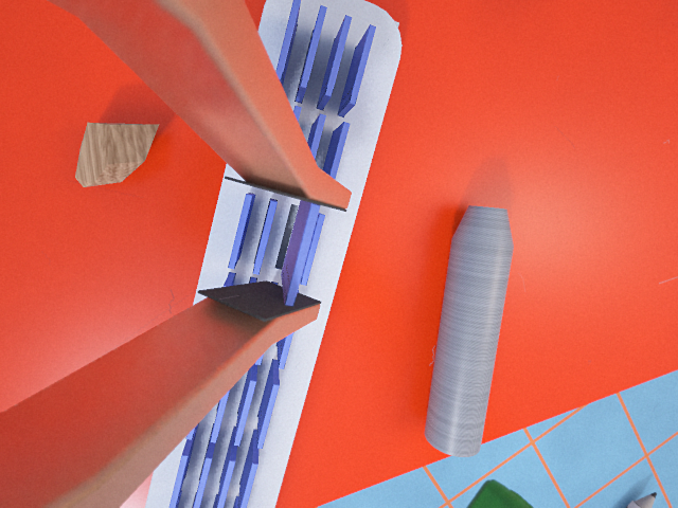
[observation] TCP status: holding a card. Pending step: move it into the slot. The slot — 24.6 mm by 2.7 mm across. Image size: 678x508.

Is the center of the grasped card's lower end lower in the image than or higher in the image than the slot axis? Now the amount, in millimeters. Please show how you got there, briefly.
Leading end at [293, 237], slot at [286, 237]
Gap along the axis ≈ 24.6 mm
Pushed straight in, it lands at [289, 229]
Its miss has a component of 7.3 px up in the image
Scale that way ≈ 2.69 px/mm
Offset = 7.3 / 2.69 = 2.7 mm
=> 2.7 mm higher
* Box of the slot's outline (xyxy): [274, 203, 298, 269]
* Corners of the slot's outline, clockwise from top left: [291, 203], [298, 205], [281, 269], [274, 268]
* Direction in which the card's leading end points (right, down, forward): [-0.18, -0.16, 0.97]
